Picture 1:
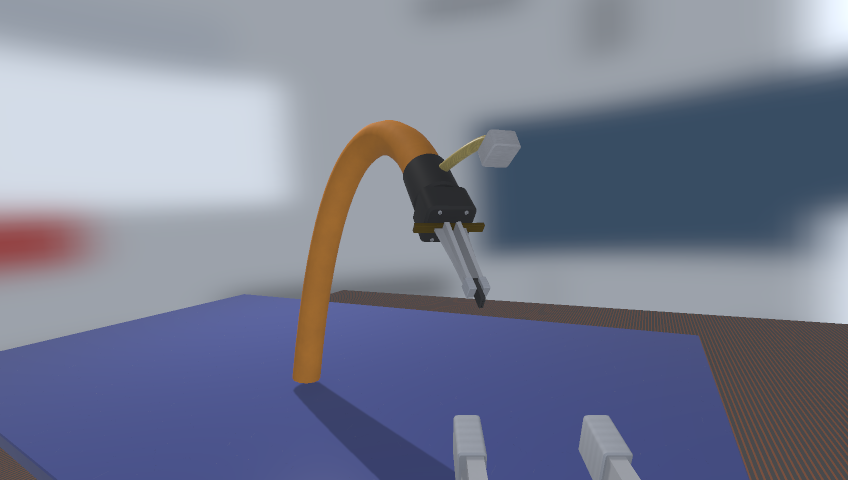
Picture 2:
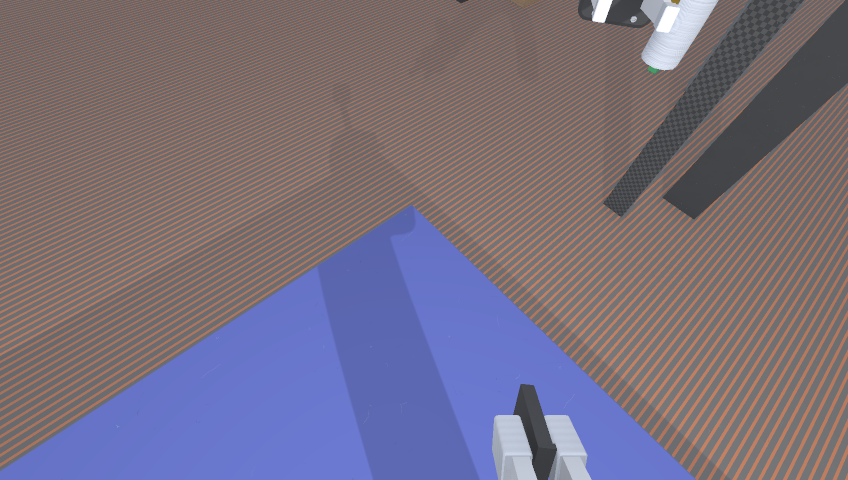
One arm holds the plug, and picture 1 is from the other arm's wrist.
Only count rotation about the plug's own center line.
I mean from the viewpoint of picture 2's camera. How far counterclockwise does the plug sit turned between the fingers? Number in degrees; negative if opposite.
-6
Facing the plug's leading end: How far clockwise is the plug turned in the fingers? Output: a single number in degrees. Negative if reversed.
-6
